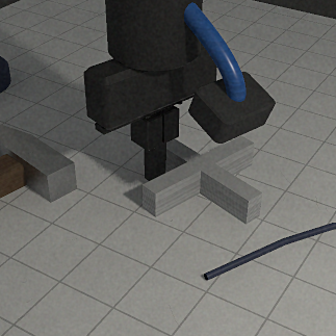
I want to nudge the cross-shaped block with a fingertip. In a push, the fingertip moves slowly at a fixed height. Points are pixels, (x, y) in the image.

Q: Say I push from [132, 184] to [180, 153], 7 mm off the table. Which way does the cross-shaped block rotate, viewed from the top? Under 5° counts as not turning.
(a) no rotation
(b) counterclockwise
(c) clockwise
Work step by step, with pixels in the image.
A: In the image, it goes mostly right.
The center of mass is at [200, 174]. Projected to the push's height, it's at [200, 179].
The push's line passes above the center of mass.
Pushing right, above the center of mass, turns it clockwise.
Answer: c
